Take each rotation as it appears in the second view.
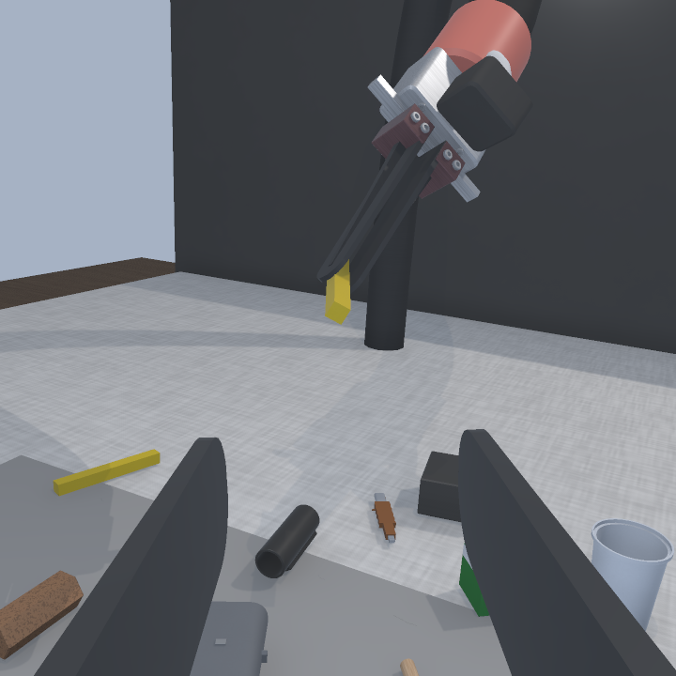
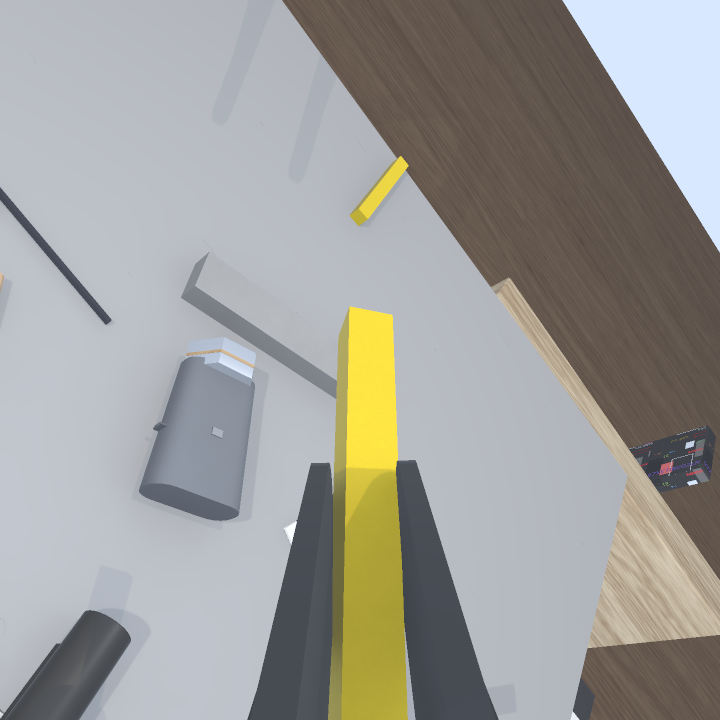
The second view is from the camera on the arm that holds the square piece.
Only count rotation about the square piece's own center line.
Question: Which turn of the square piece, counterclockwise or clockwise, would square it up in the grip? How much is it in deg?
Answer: 17° counterclockwise
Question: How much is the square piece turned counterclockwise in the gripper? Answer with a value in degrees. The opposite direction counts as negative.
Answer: -17
